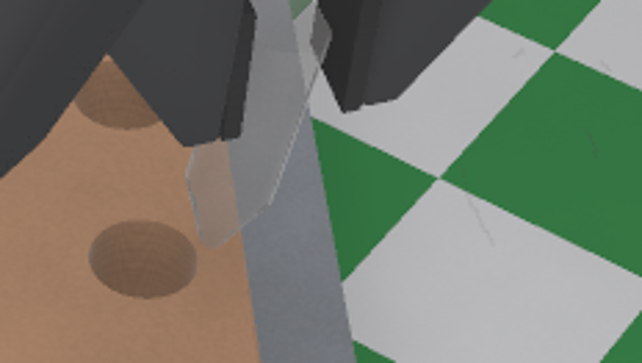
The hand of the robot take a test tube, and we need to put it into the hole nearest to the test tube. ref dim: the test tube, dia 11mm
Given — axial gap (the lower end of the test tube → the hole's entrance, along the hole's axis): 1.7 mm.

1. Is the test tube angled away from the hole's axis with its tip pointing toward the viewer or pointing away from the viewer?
Toward
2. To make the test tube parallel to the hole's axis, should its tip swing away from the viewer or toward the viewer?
Away
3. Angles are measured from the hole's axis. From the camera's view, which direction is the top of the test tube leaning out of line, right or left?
Right
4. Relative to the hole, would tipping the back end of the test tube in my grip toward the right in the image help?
No
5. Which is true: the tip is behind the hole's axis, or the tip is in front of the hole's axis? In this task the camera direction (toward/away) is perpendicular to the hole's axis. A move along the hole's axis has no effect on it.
Behind
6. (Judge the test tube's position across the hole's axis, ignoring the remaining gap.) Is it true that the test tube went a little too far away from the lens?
Yes
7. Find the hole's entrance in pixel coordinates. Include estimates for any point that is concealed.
(143, 258)
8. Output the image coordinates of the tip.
(210, 240)
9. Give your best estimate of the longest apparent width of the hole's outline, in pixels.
110
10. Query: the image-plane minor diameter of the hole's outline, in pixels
78
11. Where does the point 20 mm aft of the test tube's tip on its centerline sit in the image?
(250, 123)
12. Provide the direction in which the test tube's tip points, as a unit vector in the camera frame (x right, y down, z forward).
[-0.11, 0.69, 0.71]
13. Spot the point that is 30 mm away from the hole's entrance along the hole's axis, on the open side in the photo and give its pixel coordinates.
(163, 81)
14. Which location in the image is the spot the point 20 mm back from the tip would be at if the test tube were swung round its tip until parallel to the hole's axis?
(226, 123)
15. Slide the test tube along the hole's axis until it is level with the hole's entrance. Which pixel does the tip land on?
(209, 249)
